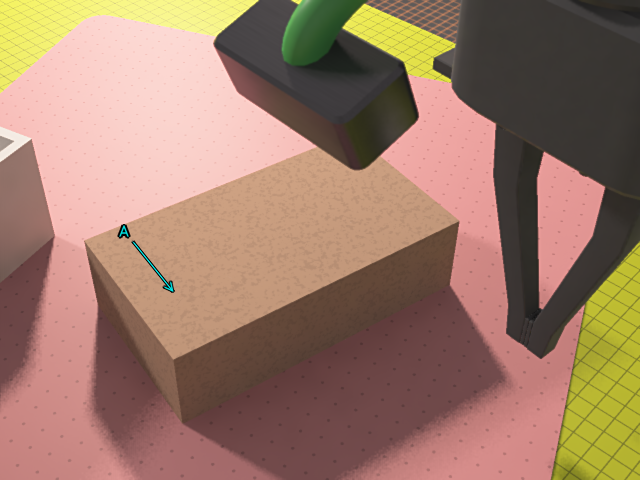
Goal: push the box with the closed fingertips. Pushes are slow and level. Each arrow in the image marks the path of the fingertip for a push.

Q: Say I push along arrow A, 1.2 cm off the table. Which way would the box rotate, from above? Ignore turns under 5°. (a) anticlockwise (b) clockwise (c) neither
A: a
